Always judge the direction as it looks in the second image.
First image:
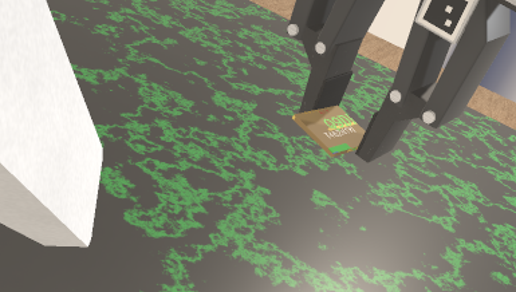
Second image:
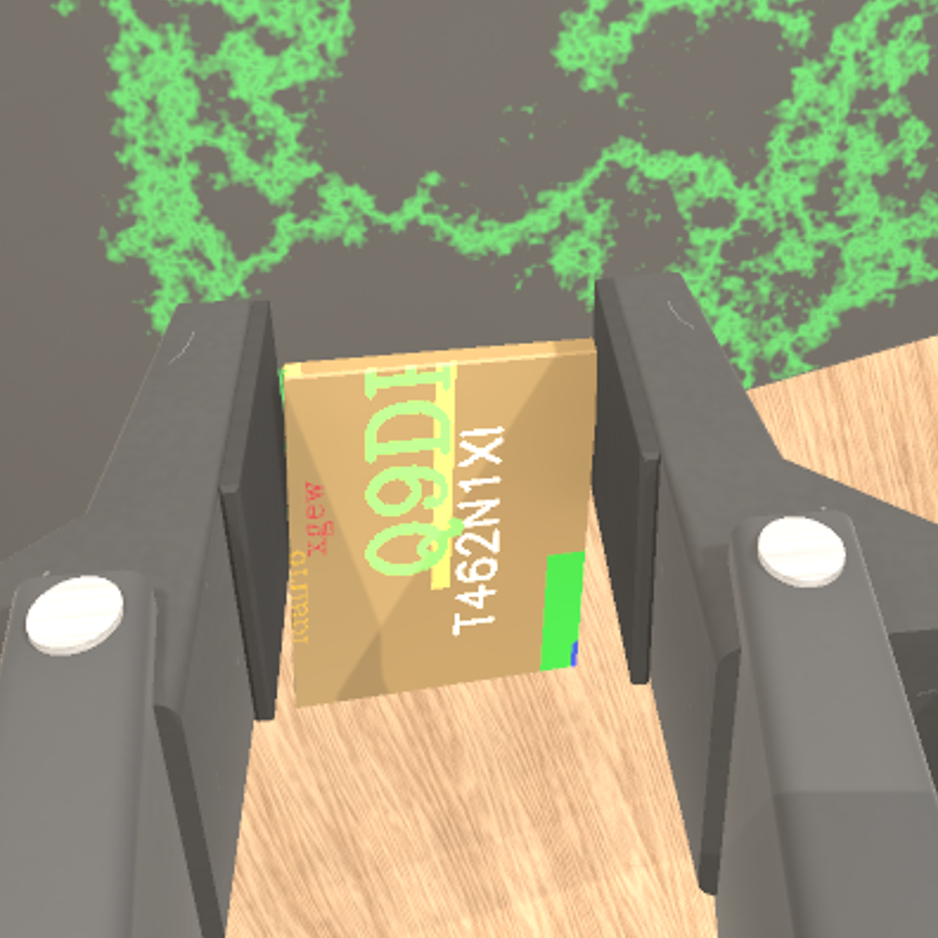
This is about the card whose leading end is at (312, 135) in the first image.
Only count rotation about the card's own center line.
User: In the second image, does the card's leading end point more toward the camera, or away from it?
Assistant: Away
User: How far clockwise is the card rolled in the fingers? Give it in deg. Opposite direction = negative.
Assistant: -7
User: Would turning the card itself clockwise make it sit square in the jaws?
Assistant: Yes
